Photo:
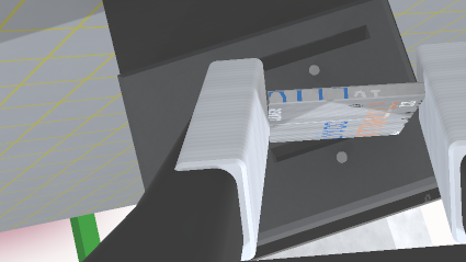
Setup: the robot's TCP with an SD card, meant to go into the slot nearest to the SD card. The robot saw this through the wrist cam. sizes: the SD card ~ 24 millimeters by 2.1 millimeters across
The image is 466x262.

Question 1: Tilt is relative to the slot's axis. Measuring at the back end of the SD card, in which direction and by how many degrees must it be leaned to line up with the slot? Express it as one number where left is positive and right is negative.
+5°

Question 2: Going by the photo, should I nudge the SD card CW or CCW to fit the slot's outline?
Nudge it 13° CCW.

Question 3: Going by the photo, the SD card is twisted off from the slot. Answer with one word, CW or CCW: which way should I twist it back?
CCW

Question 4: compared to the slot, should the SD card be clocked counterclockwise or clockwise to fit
counterclockwise

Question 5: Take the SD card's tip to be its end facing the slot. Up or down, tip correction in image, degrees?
Up 2°

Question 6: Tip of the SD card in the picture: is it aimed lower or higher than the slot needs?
lower
